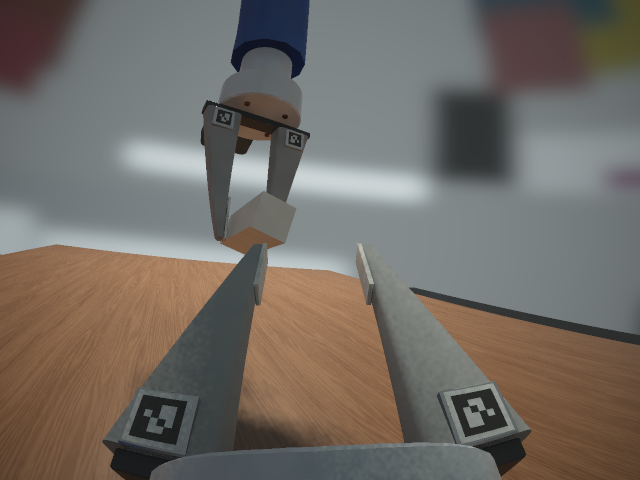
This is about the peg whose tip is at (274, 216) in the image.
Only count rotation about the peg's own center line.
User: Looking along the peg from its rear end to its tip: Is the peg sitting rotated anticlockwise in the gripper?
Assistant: Yes
